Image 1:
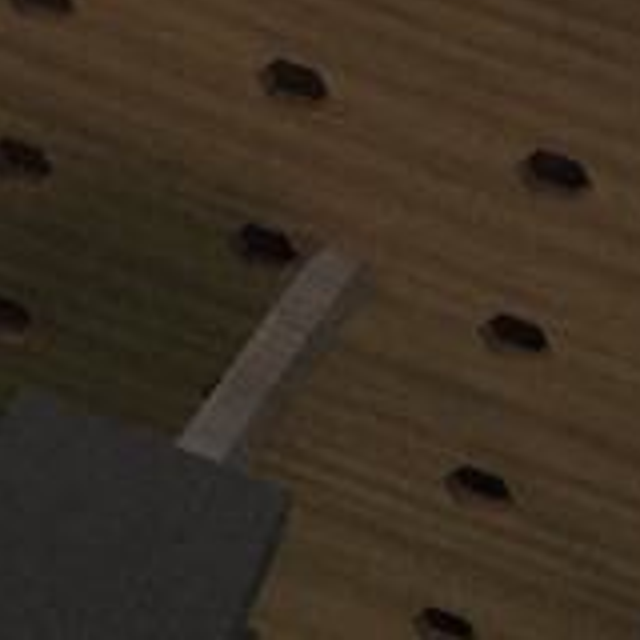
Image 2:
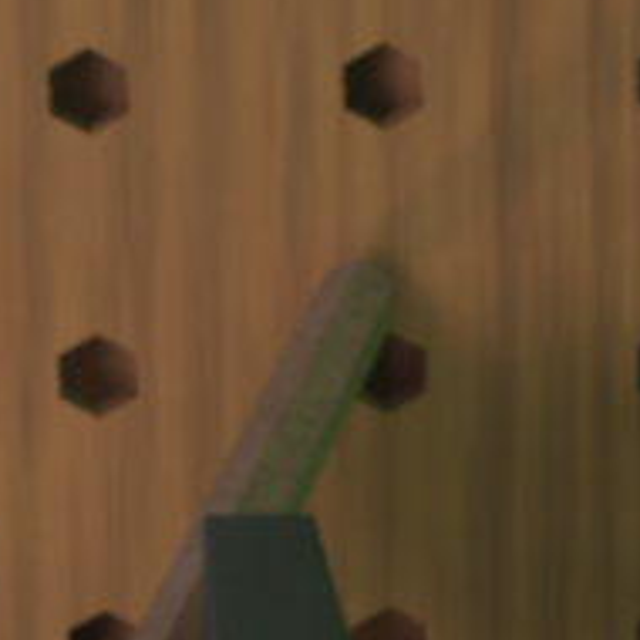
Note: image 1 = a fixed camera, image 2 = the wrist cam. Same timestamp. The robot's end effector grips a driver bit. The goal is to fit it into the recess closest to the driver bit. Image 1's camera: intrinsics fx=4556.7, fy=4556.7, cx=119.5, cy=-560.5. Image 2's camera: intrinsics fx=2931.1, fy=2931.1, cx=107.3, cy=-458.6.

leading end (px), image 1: (340, 273)
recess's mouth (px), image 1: (264, 251)
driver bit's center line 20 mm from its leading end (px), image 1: (231, 427)
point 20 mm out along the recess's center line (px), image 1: (161, 481)
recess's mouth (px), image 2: (386, 371)
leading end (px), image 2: (361, 291)
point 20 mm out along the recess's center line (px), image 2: (413, 552)
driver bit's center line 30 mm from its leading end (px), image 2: (207, 598)
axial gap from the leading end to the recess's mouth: 0.8 mm
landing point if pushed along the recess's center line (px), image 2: (360, 285)
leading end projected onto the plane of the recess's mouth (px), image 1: (343, 265)

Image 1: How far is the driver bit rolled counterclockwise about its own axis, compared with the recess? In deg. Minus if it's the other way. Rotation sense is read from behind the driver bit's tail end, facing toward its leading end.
-1.7

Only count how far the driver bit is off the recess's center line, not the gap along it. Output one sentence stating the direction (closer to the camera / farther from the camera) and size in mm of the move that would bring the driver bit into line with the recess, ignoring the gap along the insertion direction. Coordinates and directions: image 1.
Move it 2.2 mm farther from the camera.

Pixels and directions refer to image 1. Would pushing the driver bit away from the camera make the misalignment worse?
No

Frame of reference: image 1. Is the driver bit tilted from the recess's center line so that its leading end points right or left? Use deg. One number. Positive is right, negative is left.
+7.1

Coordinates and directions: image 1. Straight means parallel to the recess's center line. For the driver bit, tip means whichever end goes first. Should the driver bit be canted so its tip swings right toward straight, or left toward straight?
Left

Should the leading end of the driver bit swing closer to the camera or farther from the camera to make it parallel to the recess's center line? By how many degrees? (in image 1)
closer, 17.0°

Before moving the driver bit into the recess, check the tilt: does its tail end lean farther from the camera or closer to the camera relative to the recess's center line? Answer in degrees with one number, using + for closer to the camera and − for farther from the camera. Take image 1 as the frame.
+17.0

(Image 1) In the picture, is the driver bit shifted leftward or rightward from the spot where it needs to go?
It's shifted rightward.

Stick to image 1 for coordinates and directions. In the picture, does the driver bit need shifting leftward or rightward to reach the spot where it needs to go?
It needs shifting leftward.

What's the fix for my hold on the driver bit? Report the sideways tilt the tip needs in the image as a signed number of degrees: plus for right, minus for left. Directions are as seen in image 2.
-18.2°

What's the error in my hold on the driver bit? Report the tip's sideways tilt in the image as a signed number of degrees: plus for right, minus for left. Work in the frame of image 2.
18.2°

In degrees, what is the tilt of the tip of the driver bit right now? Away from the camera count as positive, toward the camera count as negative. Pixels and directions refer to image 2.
-2.6°

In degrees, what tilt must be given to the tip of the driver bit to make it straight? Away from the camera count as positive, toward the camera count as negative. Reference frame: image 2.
+2.6°
